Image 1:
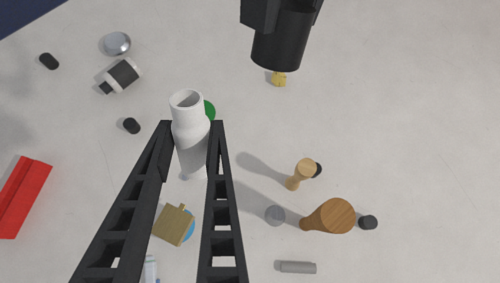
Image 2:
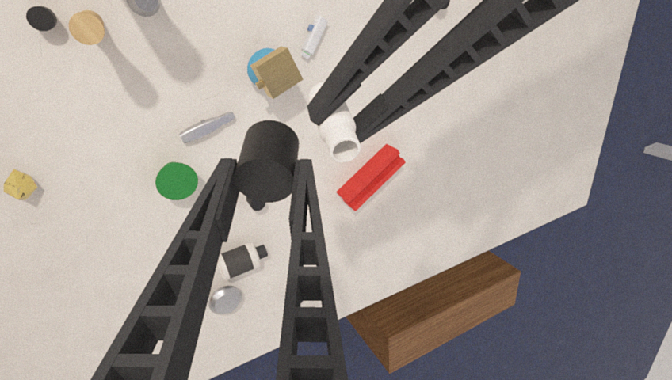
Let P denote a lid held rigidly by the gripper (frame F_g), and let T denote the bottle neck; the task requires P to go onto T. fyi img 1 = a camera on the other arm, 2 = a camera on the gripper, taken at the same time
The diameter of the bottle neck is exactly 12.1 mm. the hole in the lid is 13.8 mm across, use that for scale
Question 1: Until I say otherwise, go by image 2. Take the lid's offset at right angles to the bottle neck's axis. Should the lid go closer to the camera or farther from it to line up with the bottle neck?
Farther
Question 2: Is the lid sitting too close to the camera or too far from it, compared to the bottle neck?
Too close
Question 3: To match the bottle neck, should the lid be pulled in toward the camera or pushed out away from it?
Pushed out
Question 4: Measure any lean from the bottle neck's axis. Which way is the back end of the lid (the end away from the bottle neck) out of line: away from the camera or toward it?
Toward it
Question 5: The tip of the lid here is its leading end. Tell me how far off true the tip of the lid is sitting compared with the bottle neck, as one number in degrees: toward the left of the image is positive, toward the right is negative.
-12.8°
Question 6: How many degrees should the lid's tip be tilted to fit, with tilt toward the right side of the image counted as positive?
-12.8°
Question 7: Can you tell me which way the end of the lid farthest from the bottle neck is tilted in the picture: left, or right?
Left
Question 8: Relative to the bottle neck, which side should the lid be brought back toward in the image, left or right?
Right
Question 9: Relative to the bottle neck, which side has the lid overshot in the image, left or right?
Left
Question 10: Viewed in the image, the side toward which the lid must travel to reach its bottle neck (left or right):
Right
